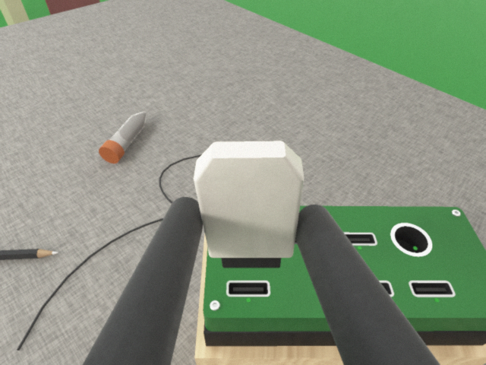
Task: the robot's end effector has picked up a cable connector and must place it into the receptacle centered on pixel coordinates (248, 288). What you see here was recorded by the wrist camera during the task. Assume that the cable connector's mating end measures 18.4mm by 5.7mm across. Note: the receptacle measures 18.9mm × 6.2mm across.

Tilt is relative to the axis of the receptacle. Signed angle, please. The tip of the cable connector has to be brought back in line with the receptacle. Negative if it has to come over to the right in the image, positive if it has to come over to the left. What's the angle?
3°
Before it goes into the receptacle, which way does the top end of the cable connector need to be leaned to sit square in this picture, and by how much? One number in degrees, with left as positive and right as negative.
-3°
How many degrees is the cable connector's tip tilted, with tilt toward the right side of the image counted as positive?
3°
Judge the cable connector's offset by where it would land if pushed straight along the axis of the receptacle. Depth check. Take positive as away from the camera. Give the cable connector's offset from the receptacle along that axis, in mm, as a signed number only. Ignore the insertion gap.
-18.2
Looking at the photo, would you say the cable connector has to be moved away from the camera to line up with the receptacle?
Yes
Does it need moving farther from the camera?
Yes.
